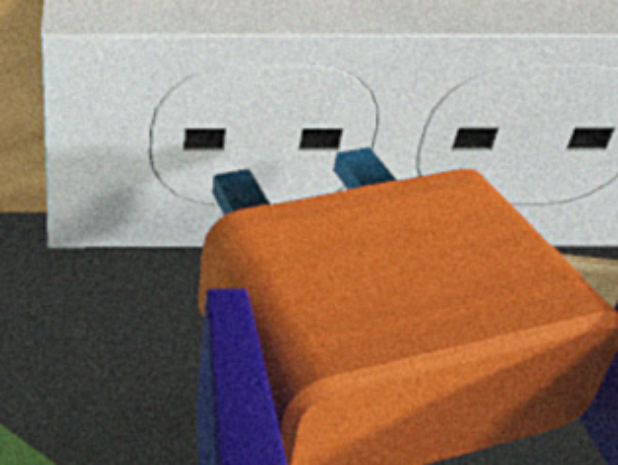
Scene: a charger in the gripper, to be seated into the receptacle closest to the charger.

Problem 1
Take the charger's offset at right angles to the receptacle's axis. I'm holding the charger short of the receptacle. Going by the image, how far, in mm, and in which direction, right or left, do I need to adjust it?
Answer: 3.2 mm, left
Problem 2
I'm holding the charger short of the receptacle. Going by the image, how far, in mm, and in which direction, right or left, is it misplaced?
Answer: 3.2 mm, right
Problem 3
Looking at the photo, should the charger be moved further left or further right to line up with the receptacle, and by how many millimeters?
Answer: Further left, 3.2 mm
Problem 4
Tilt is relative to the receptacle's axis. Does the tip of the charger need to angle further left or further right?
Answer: Further right
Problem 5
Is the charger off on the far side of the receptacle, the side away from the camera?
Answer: No
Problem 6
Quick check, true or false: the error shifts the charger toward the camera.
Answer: True
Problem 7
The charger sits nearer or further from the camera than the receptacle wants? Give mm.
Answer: Nearer, 5.4 mm.
